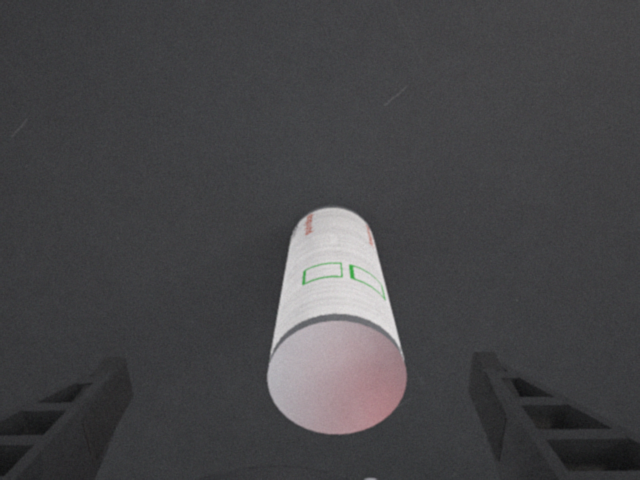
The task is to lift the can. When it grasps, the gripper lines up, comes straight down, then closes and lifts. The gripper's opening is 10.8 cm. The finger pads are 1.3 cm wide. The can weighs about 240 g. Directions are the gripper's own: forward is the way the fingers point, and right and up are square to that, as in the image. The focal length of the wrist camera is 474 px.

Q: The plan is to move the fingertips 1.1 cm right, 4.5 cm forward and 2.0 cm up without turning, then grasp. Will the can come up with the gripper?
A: No.

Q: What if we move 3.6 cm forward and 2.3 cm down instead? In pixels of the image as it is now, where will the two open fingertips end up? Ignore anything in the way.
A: (173, 366) and (439, 363)

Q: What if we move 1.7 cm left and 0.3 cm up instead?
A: (74, 369) and (415, 364)
